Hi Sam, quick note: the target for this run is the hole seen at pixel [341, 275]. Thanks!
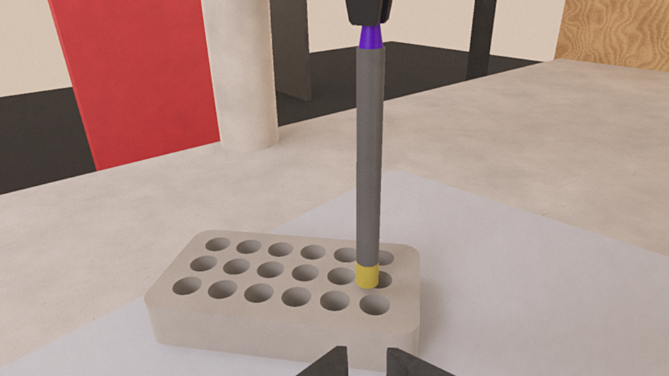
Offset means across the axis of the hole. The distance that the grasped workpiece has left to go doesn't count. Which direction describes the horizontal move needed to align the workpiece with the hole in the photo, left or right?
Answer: Left
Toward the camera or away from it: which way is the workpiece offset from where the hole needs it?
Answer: Toward
